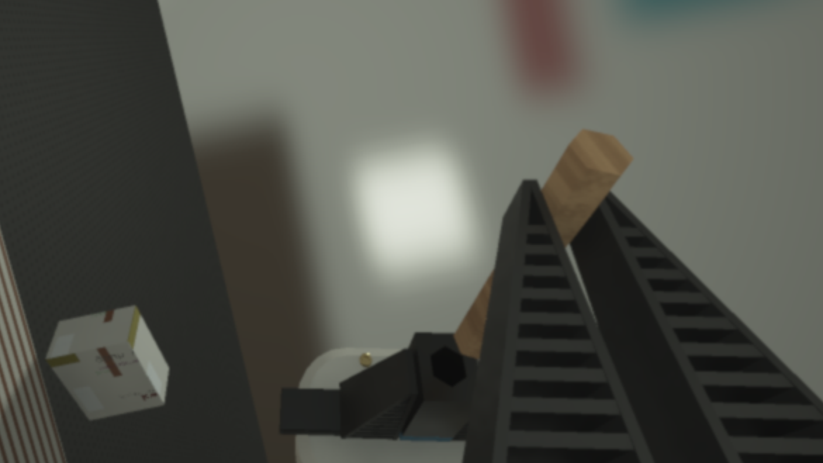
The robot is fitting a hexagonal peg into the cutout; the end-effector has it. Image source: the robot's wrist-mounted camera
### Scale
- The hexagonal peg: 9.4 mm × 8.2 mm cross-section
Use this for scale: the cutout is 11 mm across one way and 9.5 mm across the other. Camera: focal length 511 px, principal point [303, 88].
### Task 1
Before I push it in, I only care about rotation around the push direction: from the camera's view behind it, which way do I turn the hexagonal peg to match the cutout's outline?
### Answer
Clockwise
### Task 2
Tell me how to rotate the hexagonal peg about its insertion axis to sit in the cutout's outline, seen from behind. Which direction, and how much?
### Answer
Clockwise, 14 degrees
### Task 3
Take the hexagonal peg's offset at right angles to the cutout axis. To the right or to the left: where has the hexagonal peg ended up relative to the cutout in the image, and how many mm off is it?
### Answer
To the right, 1.6 mm
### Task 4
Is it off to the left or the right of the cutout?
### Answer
right
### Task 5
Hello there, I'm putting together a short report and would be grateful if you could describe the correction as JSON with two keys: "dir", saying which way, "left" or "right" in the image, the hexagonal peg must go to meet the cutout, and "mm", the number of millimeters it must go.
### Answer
{"dir": "left", "mm": 1.6}
